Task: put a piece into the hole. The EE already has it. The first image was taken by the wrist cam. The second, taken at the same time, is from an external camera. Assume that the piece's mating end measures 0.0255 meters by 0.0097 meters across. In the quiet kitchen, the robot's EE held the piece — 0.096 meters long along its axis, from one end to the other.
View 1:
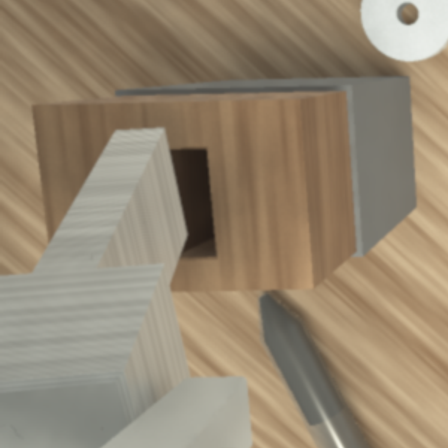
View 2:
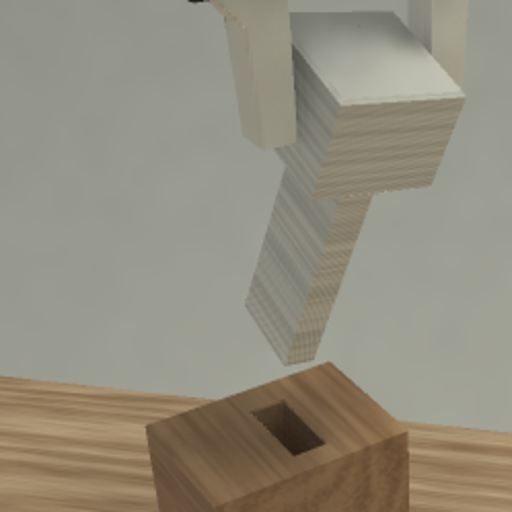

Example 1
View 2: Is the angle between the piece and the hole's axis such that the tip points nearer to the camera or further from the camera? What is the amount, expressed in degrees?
Further, 13°
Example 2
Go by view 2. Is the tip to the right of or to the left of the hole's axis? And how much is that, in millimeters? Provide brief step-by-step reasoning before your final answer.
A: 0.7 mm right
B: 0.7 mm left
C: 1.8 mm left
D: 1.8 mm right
Tip at x=278, y=334, hole at x=288, y=426
Gap along the axis ≈ 26.8 mm
Pushed straight in, it lands at x=284, y=409
Its miss has a component of 2.2 px to the left
Scale that way ≈ 3.35 px/mm
Offset = 2.2 / 3.35 = 0.7 mm
So: B
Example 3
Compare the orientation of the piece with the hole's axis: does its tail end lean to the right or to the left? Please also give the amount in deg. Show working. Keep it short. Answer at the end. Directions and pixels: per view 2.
Tip at x=278, y=334
50 mm back along its center line: x=321, y=201
If it were straight, that would be at x=264, y=175
The difference has a component of 53.5 px to the right
At about 3.78 px/mm, that's 53.5 / 3.78 = 14.2 mm
Its tail end leans asin(14.2 / 50) = 16° that way, so its tip points to the left
So: Right, 16°
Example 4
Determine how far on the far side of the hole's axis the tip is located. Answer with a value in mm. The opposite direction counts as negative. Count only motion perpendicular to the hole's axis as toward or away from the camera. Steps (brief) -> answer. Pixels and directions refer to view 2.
View 2: tip at x=278, y=334, hole at x=288, y=426
View 1: tip at x=153, y=182, hole at x=188, y=204
Let g be the gap along the axis, d the offset away from view 2's camera, and s the offset to the right in view 2
s ≈ -0.6 mm
In view 2 it looks 27.2 mm out along the axis: 0.81 g + 0.58 d = 27.2
In view 1 it looks 4.7 mm out along the axis: 0.39 g - 0.66 d - 0.64 s = 4.7
Solving: g = 26.9 mm, d = 9.3 mm
So: 9.3
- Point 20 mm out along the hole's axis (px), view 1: x=154, y=217
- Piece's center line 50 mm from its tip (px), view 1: x=95, y=309
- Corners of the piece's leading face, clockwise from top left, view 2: x=247, y=308, x=272, y=304, x=309, y=360, x=284, y=366
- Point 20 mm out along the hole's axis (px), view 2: x=283, y=370
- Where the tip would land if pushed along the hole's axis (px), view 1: x=199, y=168
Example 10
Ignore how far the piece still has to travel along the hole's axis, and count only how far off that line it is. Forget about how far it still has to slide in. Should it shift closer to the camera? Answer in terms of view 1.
No
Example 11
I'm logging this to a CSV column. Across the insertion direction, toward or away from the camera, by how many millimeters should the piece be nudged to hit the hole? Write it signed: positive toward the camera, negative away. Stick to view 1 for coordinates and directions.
-5.9
